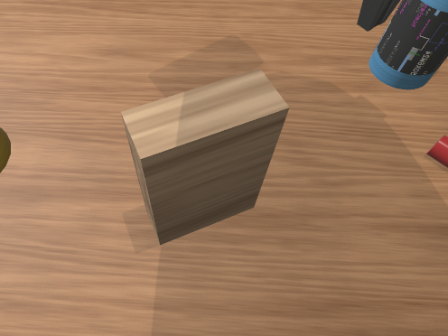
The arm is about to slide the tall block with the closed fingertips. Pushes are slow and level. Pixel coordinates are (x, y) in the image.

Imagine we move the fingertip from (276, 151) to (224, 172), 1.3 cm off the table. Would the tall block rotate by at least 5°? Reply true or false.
true
